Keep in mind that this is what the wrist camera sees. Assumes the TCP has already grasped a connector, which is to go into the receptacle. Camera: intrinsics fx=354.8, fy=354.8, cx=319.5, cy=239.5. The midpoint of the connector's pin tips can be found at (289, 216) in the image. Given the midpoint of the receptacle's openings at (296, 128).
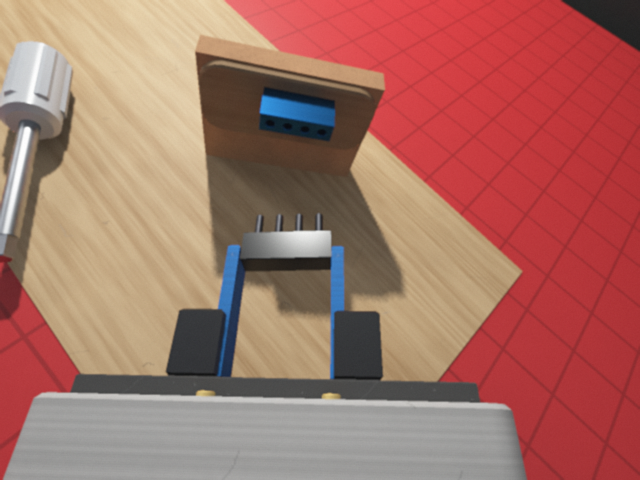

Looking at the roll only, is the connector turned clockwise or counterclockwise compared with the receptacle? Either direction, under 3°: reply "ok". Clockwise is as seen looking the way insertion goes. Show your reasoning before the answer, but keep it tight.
Across its leading end, its midline runs from (256, 217) to (322, 216)
Matched to the receptacle, that would run from (256, 212) to (321, 221)
So it's rolled about 14° counterclockwise
So: Counterclockwise

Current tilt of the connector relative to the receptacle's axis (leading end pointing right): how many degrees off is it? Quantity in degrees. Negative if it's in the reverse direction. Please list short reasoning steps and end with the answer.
Leading end at (289, 216)
20 mm back along its center line: (287, 257)
If it were straight, that would be at (286, 261)
The difference has a component of 0.7 px right
At about 2.66 px/mm, that's 0.7 / 2.66 = 0.3 mm
Its tail end leans asin(0.3 / 20) = 1° that way, so its leading end points left
So: -1

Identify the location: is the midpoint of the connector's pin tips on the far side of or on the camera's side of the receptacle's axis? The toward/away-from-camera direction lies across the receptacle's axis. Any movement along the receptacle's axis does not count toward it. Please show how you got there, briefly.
Leading end at (289, 216), receptacle at (296, 128)
Gap along the axis ≈ 45.5 mm
Pushed straight in, it lands at (296, 135)
Its miss has a component of 6.5 px away from the camera
Scale that way ≈ 1.6 px/mm
Offset = 6.5 / 1.6 = 4.1 mm
So: Far side

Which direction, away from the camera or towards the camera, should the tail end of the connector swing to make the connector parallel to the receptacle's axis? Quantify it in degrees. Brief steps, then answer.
If it were straight, the connector would be seen about 58° from end-on
It's seen about 50° from end-on
Its tail end leans 58 - 50 = 8° towards the camera, so its leading end points away from the camera
So: 8° away

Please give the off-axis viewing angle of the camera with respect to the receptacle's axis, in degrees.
44

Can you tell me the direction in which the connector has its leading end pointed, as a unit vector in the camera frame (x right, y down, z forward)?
[-0.01, -0.80, 0.60]

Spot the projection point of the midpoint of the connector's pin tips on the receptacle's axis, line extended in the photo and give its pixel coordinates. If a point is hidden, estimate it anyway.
(289, 211)
